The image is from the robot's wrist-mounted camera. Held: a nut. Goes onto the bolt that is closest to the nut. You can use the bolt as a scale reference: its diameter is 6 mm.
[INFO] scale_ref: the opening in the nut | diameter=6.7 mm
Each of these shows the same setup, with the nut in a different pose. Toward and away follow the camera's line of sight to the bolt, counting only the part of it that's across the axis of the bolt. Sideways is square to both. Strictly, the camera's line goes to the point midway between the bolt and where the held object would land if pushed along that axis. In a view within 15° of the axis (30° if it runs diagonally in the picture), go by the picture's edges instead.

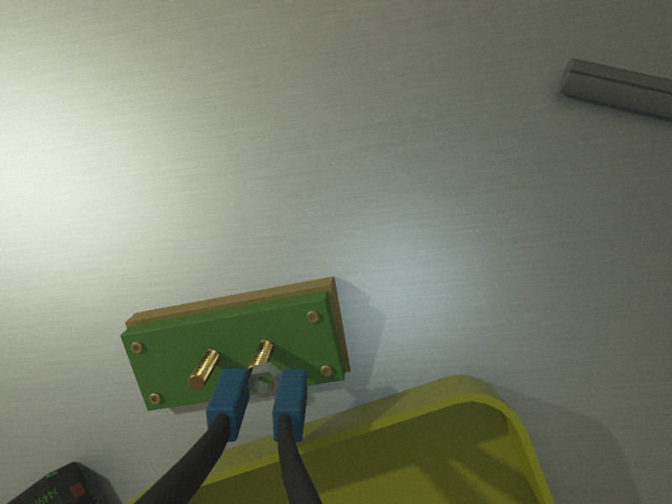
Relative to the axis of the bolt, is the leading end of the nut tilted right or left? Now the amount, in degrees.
5° left
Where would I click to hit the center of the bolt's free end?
[255, 373]

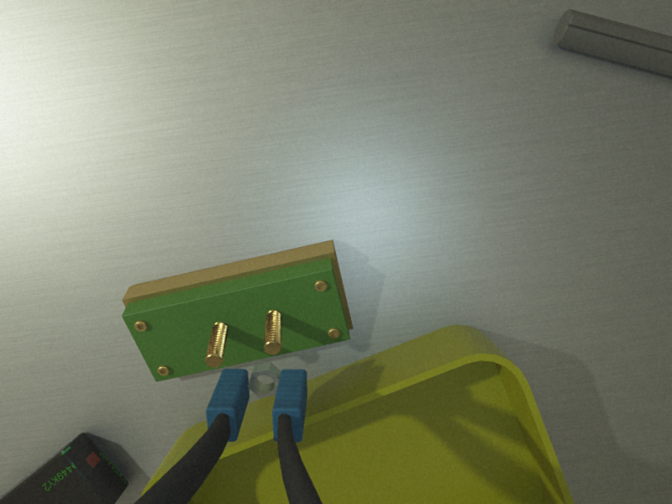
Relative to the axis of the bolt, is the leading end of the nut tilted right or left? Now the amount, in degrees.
6° right
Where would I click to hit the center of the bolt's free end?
[272, 348]
